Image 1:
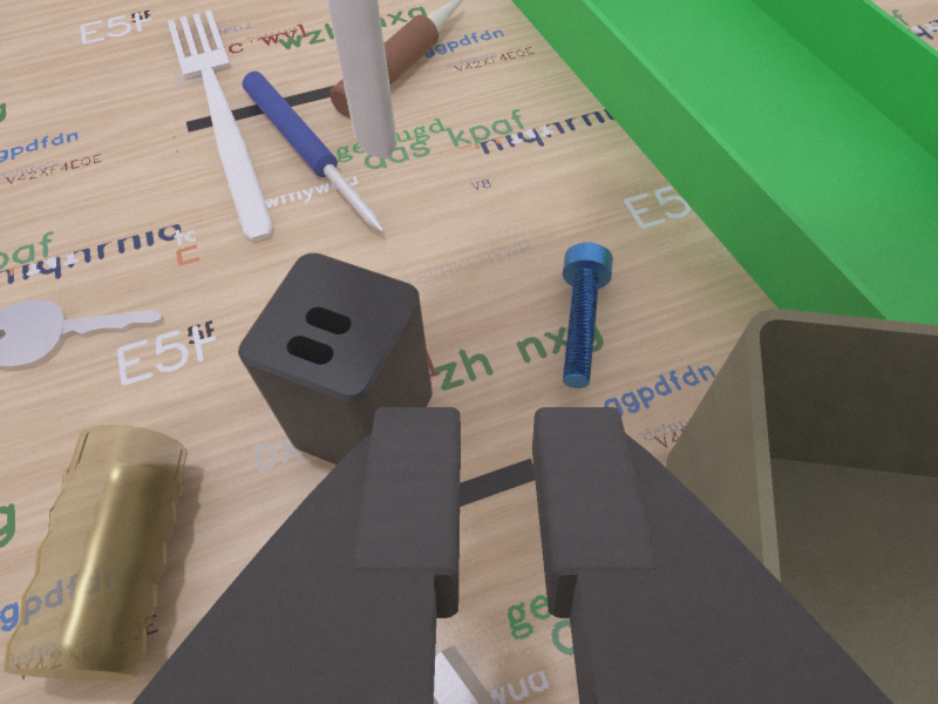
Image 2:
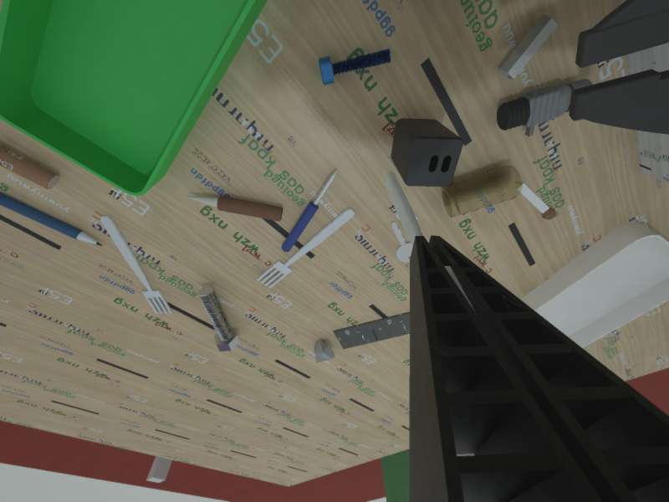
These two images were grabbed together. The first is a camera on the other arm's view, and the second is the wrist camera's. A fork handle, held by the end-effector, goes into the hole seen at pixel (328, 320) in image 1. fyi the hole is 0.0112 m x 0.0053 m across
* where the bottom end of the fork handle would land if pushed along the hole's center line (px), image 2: (382, 164)
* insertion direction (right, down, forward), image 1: [0.02, 0.51, 0.86]
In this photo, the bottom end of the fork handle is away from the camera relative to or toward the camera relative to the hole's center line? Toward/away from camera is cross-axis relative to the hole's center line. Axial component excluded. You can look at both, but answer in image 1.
away
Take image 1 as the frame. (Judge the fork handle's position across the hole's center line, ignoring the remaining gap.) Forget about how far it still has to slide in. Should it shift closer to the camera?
Yes
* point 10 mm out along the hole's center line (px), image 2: (438, 169)
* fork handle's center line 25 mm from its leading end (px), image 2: (397, 195)
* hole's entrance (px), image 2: (433, 163)
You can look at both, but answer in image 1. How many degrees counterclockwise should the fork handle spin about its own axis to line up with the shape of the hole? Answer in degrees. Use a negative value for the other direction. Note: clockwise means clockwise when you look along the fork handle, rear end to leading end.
-1
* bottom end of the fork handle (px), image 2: (388, 176)
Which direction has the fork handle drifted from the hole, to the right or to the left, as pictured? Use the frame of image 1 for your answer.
It has drifted to the right.
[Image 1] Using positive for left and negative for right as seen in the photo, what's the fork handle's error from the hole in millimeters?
-20.0 mm
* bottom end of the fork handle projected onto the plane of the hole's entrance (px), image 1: (389, 215)
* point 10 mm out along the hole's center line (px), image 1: (319, 295)
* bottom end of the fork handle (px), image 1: (378, 153)
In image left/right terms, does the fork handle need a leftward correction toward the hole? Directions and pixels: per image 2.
No
